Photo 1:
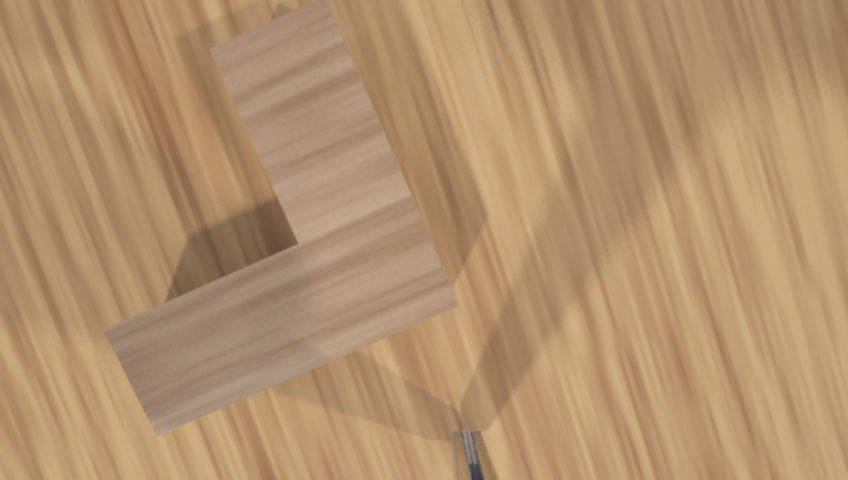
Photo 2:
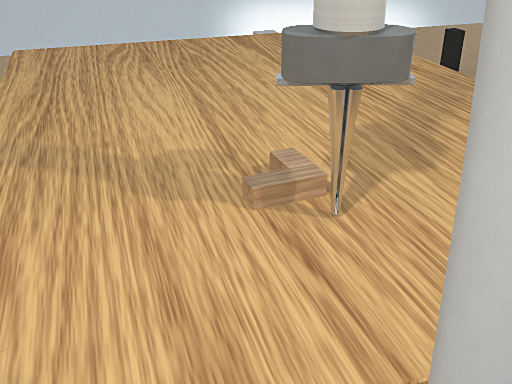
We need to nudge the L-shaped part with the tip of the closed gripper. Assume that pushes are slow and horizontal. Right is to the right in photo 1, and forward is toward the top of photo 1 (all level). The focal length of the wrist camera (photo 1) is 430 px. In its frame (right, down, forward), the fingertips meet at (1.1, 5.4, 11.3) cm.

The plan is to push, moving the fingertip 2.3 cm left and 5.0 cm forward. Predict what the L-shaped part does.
It slides, and turns counterclockwise by about 20° (seen from above).

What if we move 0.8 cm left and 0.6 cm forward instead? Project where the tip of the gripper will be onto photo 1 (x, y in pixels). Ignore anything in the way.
(437, 420)
